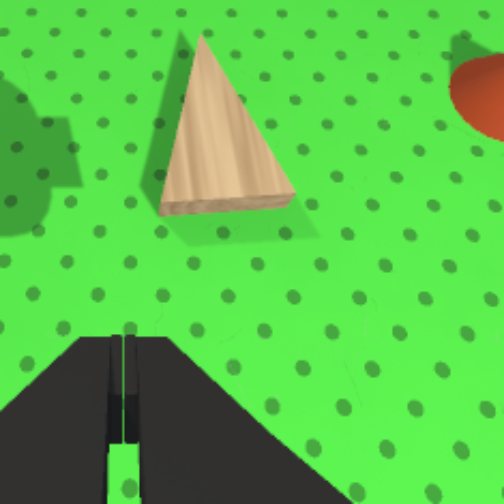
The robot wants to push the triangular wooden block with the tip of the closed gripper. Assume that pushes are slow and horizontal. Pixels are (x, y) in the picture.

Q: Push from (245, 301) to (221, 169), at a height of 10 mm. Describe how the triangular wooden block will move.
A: It slides along with almost no turn.

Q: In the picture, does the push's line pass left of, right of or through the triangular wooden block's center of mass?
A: Through it

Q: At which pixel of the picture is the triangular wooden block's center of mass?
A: (215, 145)
